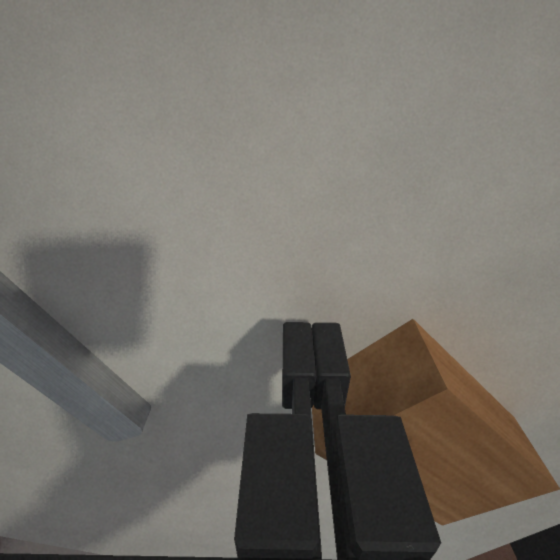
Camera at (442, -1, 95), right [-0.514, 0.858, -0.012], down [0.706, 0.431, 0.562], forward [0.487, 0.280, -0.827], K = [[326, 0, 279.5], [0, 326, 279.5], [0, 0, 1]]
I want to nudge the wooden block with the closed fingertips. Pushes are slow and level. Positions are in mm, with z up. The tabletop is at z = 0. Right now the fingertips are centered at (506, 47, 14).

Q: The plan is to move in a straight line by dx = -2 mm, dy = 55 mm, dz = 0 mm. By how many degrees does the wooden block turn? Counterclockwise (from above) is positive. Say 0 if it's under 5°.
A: -18

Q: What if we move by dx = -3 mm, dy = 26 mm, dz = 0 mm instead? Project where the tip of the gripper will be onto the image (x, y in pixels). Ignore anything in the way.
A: (374, 362)
